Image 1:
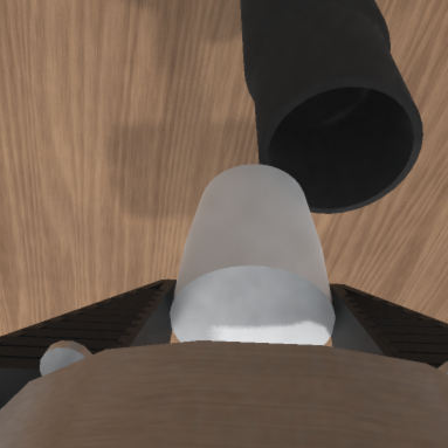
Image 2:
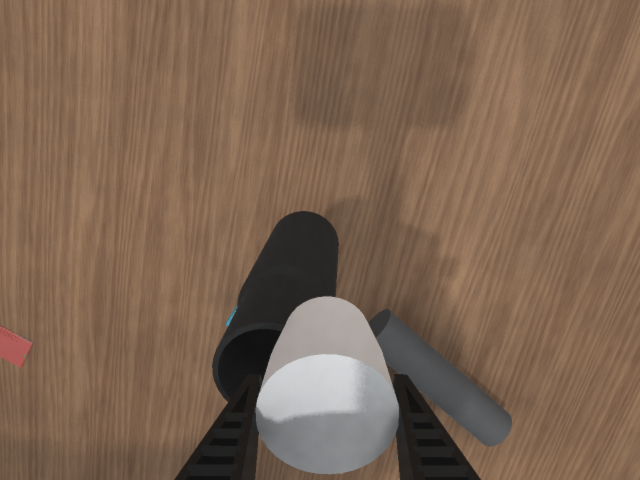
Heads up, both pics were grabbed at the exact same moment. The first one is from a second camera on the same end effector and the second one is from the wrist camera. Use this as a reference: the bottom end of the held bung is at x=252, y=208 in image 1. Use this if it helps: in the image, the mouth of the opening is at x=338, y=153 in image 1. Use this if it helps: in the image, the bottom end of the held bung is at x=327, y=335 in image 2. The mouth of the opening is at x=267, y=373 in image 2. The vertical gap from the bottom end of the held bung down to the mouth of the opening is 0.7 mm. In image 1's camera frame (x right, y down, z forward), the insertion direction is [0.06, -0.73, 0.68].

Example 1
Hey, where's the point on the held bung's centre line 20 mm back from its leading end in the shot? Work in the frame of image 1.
x=251, y=272
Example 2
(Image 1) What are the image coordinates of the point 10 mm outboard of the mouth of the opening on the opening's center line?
x=346, y=183
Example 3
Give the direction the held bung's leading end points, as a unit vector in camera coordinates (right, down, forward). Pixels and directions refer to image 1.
[0.11, -0.72, 0.68]
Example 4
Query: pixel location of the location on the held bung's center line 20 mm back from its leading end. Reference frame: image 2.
x=327, y=379
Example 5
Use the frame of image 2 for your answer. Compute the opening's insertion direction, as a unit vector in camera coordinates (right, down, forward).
[0.06, -0.31, 0.95]
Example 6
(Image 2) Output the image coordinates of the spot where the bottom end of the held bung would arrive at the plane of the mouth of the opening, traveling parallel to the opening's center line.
x=327, y=334
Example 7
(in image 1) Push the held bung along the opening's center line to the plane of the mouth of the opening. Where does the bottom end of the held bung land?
x=252, y=206
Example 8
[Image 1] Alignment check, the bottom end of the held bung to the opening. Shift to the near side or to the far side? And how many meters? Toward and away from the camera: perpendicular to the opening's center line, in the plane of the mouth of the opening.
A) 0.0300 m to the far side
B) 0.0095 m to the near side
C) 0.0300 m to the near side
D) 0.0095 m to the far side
B
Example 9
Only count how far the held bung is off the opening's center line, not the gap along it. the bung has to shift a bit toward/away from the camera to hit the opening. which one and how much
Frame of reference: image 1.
toward, 9.5 mm
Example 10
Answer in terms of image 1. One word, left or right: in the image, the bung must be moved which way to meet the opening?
right
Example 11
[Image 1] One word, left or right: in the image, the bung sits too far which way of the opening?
left
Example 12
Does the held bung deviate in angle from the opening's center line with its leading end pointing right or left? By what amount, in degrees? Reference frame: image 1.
2° right
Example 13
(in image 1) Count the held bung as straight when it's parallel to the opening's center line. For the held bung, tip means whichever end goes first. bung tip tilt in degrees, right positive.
2
